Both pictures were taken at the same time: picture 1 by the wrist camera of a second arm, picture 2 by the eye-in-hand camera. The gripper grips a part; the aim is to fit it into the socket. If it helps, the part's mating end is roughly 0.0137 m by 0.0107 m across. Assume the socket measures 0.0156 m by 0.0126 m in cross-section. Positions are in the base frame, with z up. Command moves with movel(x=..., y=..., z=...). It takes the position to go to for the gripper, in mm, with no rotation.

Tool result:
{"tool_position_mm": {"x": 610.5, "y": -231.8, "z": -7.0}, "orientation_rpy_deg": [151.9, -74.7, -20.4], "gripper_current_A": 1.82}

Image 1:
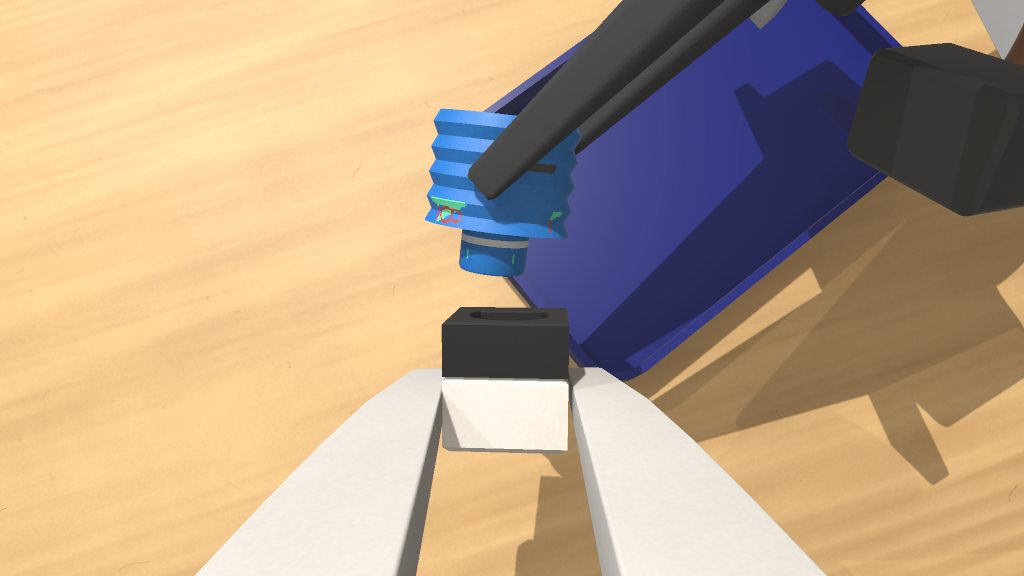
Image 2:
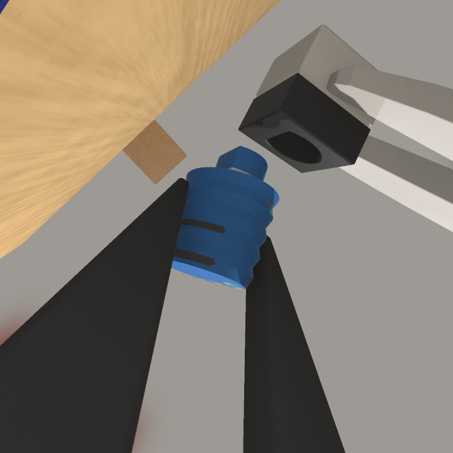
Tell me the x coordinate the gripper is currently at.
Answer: 610.5 mm
